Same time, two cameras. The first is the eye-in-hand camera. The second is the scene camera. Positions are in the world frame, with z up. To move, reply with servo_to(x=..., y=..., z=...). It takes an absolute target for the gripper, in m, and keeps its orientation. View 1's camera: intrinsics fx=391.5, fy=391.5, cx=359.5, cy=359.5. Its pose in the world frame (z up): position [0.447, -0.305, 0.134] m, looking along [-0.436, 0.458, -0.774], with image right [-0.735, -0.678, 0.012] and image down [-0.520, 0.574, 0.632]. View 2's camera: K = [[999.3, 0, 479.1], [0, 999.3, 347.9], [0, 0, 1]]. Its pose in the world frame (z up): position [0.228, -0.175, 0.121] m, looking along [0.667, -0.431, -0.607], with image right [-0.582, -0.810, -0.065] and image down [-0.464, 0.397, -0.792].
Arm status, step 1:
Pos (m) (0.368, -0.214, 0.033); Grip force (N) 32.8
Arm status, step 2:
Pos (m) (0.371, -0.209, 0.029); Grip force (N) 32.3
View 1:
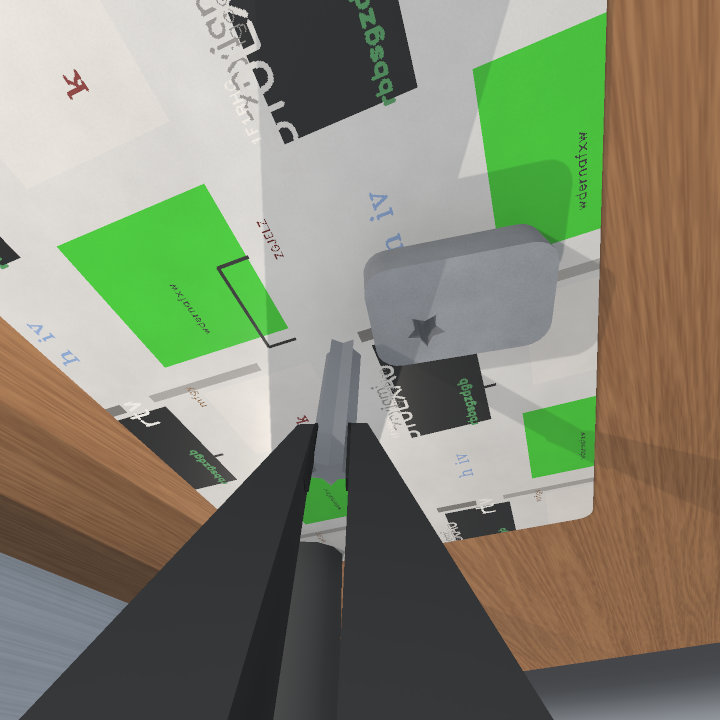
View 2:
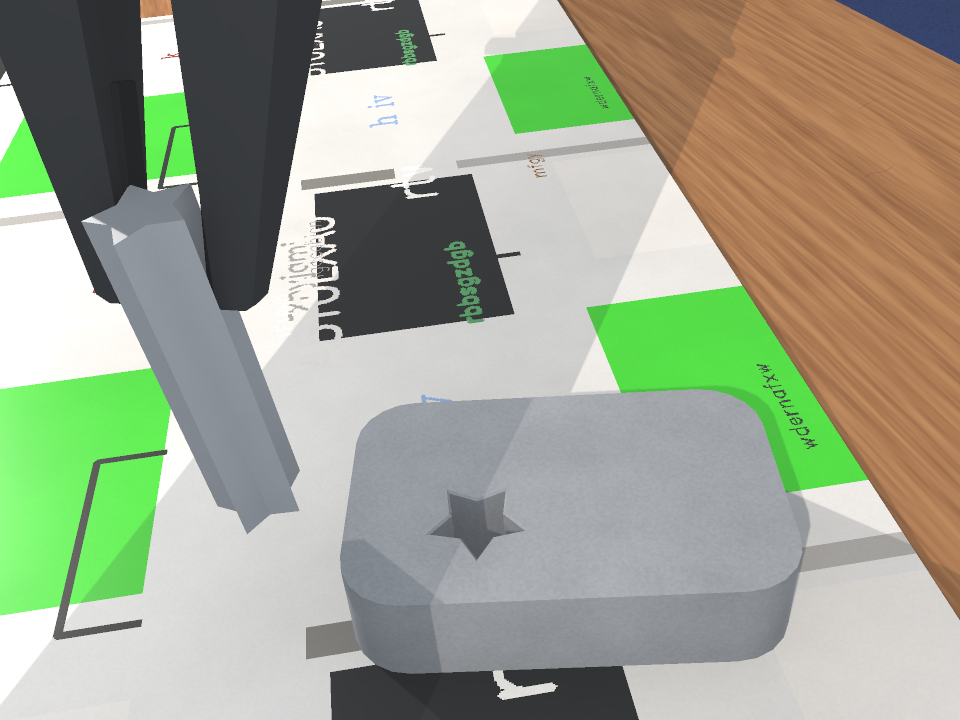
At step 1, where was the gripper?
(0.368, -0.214, 0.033)
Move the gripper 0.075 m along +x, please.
servo_to(x=0.446, y=-0.209, z=0.029)
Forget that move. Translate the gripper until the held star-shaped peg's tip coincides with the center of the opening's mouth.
servo_to(x=0.345, y=-0.242, z=0.022)
